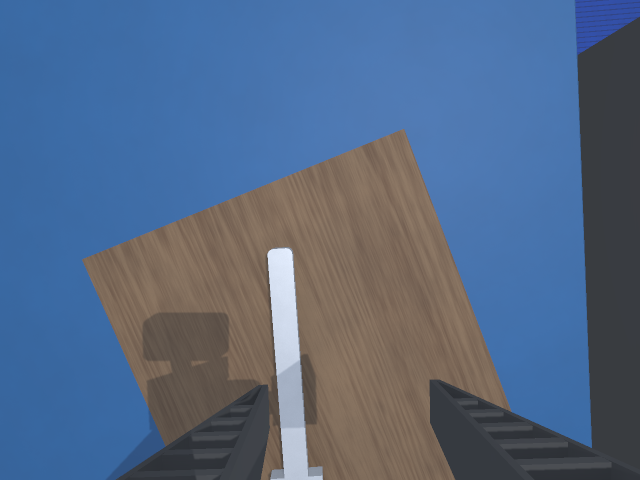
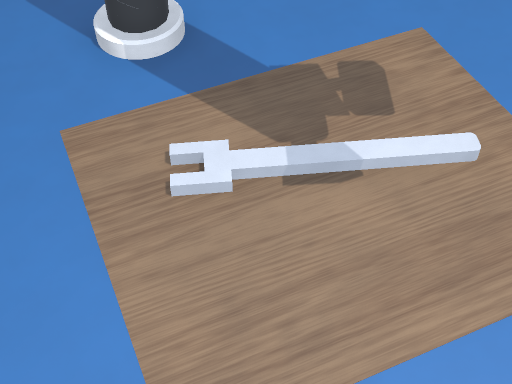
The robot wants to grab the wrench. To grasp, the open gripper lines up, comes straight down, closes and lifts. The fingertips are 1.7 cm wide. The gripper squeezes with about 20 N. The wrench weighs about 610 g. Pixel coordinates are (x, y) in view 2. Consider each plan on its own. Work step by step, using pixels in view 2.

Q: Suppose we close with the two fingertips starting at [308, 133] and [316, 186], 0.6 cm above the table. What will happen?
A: Way in: clear.
The fingers overlap it by 0.6 cm from their tips.
Width at the pads: 2.1 cm
Once gripped, the pads press on it head-on.
Weight: about 610 g
Center of mass: [311, 158], 0.0 cm horizontally from the middle of where it's gripped
The pads can hold that.
Answer: It's held firmly, and lifts cleanly.

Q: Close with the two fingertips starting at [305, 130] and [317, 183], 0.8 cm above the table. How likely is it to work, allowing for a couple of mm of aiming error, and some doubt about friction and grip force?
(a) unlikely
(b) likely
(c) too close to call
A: Way in: clear.
The fingers overlap it by 0.4 cm from their tips.
Width at the pads: 2.1 cm
Once gripped, the pads press on it head-on.
Weight: about 610 g
Center of mass: [311, 158], 0.1 cm horizontally from the middle of where it's gripped
The pads can hold that.
Answer: b

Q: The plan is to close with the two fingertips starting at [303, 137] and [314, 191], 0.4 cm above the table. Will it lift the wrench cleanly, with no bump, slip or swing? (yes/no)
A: Way in: clear.
The fingers overlap it by 0.9 cm from their tips.
Width at the pads: 2.1 cm
Once gripped, the pads press on it head-on.
Weight: about 610 g
Center of mass: [311, 158], 0.3 cm horizontally from the middle of where it's gripped
The pads can hold that.
Answer: yes

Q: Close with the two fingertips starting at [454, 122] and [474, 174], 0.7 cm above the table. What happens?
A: Way in: clear.
The fingers overlap it by 0.6 cm from their tips.
Width at the pads: 2.1 cm
Once gripped, the pads press on it head-on.
Weight: about 610 g
Center of mass: [311, 158], 12.9 cm horizontally from the middle of where it's gripped
That's more twist than the pads can resist.
Answer: It swings in the fingers, since they grip too far from its center of mass.

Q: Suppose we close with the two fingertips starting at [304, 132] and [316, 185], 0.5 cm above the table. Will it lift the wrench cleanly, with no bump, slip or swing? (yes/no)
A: Way in: clear.
The fingers overlap it by 0.8 cm from their tips.
Width at the pads: 2.1 cm
Once gripped, the pads press on it head-on.
Weight: about 610 g
Center of mass: [311, 158], 0.1 cm horizontally from the middle of where it's gripped
The pads can hold that.
Answer: yes
